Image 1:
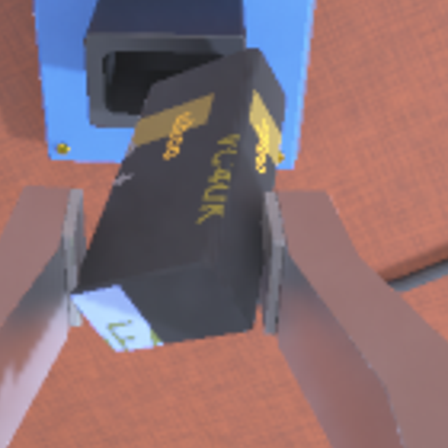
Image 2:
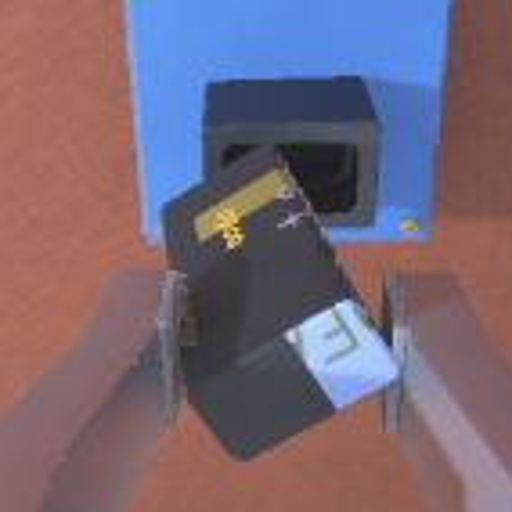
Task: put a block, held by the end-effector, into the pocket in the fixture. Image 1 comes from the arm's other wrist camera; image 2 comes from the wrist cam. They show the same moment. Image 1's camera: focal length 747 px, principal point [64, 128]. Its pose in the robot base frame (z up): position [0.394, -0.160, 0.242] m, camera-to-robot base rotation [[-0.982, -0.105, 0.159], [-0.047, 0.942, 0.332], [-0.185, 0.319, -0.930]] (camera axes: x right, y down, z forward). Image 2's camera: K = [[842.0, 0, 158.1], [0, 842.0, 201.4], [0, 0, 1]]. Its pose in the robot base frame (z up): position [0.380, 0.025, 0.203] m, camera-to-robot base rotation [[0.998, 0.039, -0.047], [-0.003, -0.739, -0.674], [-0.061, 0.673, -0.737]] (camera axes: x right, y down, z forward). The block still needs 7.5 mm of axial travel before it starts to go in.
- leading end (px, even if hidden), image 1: [217, 92]
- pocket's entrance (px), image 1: [163, 84]
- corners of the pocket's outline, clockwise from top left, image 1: [102, 51], [226, 52], [223, 117], [105, 113]
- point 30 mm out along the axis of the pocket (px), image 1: [155, 147]
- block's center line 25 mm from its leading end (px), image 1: [200, 154]
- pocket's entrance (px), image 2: [289, 179]
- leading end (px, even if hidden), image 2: [231, 203]
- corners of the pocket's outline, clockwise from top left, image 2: [221, 144], [360, 141], [356, 213], [223, 215]
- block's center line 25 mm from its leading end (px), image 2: [248, 252]
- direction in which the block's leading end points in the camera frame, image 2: [-0.06, -0.40, 0.91]
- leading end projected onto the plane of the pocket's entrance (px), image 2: [231, 188]
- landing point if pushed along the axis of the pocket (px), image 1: [217, 78]

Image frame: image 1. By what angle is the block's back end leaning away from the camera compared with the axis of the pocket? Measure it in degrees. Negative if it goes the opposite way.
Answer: +5

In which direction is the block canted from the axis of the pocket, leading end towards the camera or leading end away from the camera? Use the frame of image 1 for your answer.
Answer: towards

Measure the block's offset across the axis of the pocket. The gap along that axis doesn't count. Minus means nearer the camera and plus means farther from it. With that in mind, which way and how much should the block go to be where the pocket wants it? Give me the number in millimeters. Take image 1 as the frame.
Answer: +3 mm

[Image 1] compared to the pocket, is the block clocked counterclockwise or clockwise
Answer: counterclockwise

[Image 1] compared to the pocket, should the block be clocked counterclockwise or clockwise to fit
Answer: clockwise

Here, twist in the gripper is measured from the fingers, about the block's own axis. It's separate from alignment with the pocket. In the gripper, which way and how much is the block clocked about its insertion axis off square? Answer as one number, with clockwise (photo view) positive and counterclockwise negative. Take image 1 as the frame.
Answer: -30°

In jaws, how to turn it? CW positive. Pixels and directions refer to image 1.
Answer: +30°

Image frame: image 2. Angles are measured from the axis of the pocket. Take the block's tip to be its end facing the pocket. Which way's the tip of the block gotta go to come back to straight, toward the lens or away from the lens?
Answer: Toward

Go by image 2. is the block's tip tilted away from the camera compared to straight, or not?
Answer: yes
